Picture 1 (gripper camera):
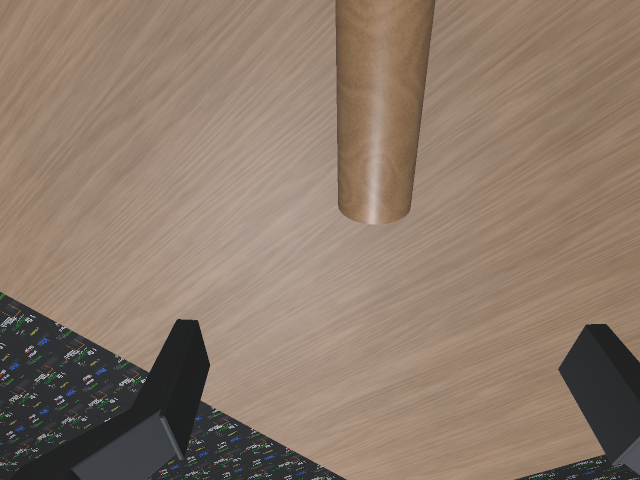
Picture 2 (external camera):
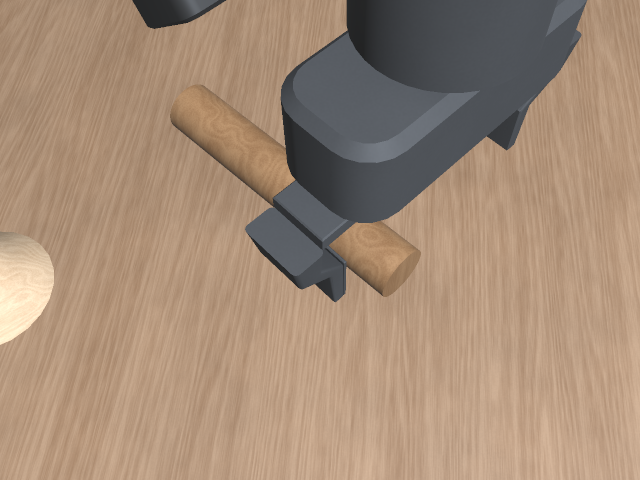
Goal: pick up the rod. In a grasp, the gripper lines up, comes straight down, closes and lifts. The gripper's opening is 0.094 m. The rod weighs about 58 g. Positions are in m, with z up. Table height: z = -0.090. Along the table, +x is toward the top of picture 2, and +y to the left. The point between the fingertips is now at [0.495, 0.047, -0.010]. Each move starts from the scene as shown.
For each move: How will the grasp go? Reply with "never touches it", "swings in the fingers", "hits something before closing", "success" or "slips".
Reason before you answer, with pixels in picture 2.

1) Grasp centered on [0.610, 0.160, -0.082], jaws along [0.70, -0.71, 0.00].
Open fingertips: [122, 155] and [251, 65]
Their height above the table: 0.008 m
Way in: clear.
The fingers overlap it by 0.020 m from their tips.
Width at the pads: 0.028 m
Once gripped, the pads press on it head-on.
Weight: about 58 g
Center of mass: [287, 183], 0.077 m horizontally from the middle of where it's gripped
The pads can hold that.
Answer: success

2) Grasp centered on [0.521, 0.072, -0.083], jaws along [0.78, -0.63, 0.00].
Open fingertips: [287, 308] and [402, 182]
Their height above the table: 0.007 m
Way in: clear.
The fingers overlap it by 0.021 m from their tips.
Width at the pads: 0.029 m
Once gripped, the pads press on it about 5° from head-on.
Weight: about 58 g
Center of mass: [287, 183], 0.044 m horizontally from the middle of where it's gripped
The pads can hold that.
Answer: success

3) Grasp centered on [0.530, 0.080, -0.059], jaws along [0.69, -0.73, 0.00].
Open fingertips: [258, 261] and [398, 148]
Their height above the table: 0.031 m
Way in: clear.
Between the pads: nothing. They close 0.002 m short of it.
Answer: never touches it

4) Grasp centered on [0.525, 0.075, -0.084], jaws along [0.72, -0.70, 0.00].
Open fingertips: [275, 297] and [401, 182]
Their height above the table: 0.006 m
Way in: clear.
The fingers overlap it by 0.022 m from their tips.
Width at the pads: 0.027 m
Once gripped, the pads press on it head-on.
Weight: about 58 g
Center of mass: [287, 183], 0.039 m horizontally from the middle of where it's gripped
The pads can hold that.
Answer: success

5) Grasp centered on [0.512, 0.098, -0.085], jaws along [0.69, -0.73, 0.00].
Open fingertips: [224, 319] and [362, 205]
Their height above the table: 0.005 m
Way in: clear.
The fingers overlap it by 0.024 m from their tips.
Width at the pads: 0.028 m
Once gripped, the pads press on it head-on.
Weight: about 58 g
Center of mass: [287, 183], 0.033 m horizontally from the middle of where it's gripped
The pads can hold that.
Answer: success

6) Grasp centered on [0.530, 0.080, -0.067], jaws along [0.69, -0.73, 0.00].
Open fingertips: [258, 269] and [395, 157]
Their height above the table: 0.023 m
Way in: clear.
The fingers overlap it by 0.005 m from their tips.
They meet a corner or a slope.
That's too steep for friction to hold.
Answer: slips
